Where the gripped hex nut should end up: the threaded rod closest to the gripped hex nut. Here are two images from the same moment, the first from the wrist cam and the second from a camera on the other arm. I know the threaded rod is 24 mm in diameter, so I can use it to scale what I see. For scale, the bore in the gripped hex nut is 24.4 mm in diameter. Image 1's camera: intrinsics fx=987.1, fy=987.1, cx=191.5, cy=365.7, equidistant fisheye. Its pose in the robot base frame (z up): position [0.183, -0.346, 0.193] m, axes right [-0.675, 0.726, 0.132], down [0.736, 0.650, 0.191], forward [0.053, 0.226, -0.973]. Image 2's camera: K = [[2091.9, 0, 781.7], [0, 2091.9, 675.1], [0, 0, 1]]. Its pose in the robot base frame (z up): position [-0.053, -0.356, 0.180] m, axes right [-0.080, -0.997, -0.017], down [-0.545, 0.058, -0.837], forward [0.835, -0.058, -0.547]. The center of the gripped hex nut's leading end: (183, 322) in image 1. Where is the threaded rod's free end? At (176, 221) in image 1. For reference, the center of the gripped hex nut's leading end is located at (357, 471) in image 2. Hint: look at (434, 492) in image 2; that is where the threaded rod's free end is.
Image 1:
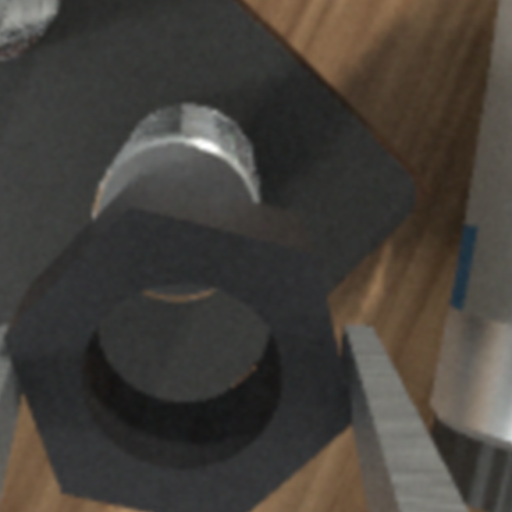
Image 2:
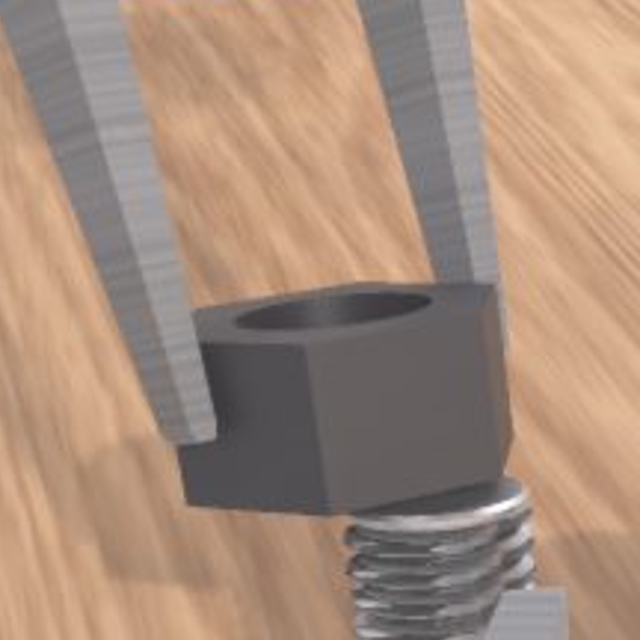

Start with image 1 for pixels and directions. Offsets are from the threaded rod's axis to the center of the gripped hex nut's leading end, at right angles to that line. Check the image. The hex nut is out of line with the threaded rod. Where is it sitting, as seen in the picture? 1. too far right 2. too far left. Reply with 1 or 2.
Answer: 1
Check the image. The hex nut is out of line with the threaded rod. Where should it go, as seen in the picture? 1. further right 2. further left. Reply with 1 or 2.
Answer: 2
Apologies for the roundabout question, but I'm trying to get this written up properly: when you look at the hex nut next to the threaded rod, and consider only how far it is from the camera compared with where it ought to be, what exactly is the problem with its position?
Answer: It's too far from the camera
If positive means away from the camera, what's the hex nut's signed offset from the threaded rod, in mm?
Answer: +14.0 mm
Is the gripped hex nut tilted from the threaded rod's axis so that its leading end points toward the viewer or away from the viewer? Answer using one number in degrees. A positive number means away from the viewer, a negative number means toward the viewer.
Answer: -1
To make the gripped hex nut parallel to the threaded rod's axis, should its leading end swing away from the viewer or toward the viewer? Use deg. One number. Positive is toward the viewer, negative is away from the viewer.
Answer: -1
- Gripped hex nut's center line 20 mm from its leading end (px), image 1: (182, 378)
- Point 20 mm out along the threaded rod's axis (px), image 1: (168, 258)
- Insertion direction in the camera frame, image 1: [0.03, -0.36, 0.93]
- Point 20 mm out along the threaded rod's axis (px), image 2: (419, 330)
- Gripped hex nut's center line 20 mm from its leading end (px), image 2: (333, 314)
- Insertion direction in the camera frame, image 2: [0.04, 0.94, 0.33]
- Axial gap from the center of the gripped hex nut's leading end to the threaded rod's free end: 0.9 mm
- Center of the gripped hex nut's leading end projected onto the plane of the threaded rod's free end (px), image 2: (357, 478)
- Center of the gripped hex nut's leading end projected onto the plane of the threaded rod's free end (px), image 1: (183, 320)
